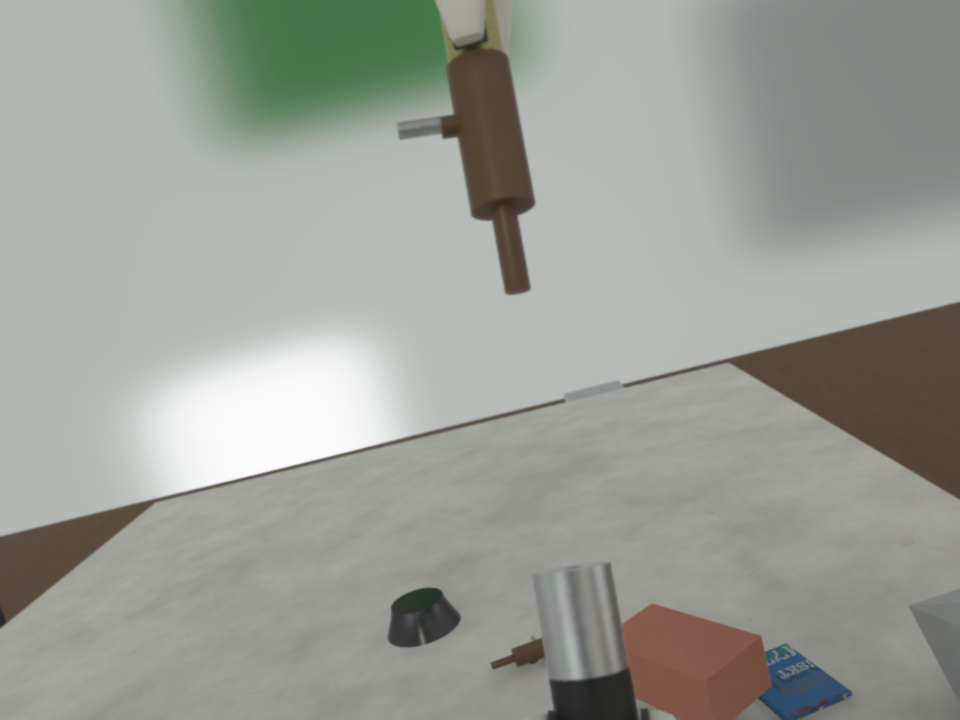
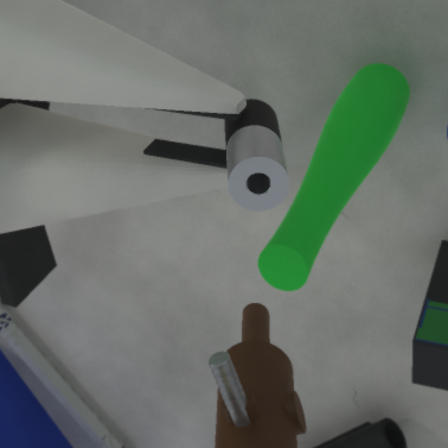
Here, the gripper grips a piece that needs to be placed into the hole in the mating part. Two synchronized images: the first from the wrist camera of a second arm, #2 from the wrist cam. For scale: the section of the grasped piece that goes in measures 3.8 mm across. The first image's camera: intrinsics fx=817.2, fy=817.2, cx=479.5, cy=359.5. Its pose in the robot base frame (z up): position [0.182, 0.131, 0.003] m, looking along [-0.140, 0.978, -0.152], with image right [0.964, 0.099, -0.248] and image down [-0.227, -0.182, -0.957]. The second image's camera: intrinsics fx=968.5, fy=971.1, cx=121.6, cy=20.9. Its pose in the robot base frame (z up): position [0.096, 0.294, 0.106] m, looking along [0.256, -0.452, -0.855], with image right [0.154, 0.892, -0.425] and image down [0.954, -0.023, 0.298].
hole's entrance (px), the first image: [570, 567]
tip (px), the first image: [518, 291]
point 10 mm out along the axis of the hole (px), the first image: [558, 494]
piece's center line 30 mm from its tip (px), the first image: [483, 97]
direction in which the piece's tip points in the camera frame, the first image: [0.17, 0.98, -0.15]
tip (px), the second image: [255, 313]
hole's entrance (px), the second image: [258, 184]
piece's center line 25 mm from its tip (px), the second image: [256, 441]
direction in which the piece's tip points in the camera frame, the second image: [0.13, -0.32, 0.94]
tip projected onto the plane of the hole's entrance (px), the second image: [243, 183]
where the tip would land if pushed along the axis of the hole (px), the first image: [565, 569]

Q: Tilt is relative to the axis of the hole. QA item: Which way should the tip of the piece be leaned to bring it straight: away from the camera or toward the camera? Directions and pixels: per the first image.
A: The tip should be leaned 3° toward the camera.

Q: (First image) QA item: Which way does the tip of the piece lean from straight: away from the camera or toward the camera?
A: The tip leans 3° away from the camera.

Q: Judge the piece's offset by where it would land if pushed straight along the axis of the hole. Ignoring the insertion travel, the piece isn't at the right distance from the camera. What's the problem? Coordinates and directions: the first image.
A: It's too close to the camera.

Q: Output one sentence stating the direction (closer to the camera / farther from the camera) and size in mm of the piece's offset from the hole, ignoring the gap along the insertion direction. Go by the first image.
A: The piece is 3 mm closer to the camera.
